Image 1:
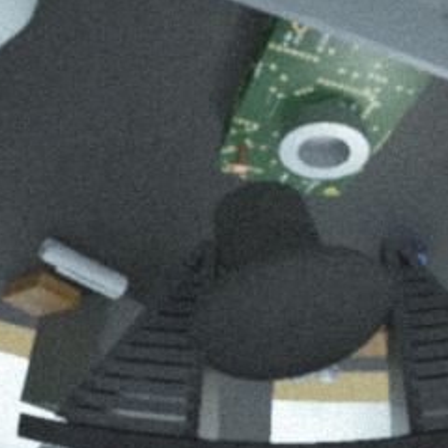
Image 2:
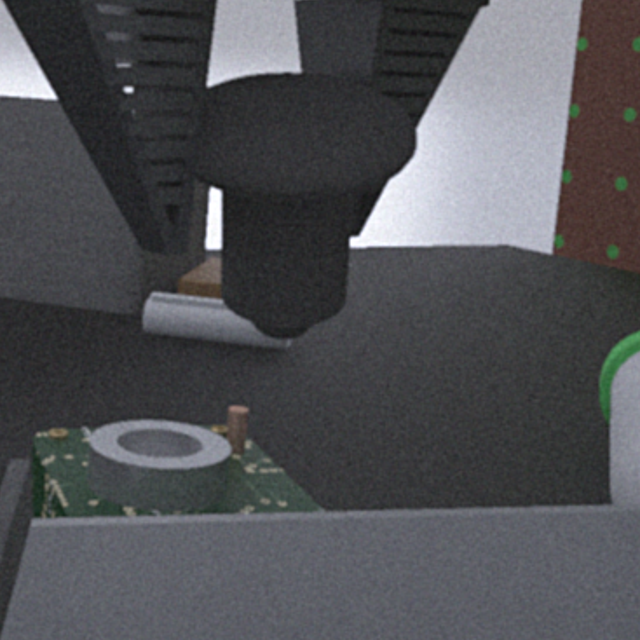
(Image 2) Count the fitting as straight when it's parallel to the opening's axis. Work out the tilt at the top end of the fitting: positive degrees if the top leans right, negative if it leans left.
-3°
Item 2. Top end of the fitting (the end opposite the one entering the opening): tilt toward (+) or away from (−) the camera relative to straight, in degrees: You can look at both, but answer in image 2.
21°
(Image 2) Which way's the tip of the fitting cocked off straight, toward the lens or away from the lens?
Away
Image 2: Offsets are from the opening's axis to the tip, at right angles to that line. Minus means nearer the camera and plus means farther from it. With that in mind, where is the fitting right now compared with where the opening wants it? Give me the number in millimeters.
+3.7 mm
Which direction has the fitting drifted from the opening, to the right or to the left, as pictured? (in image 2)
It has drifted to the right.
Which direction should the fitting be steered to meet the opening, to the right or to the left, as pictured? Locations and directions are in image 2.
It should be steered to the left.
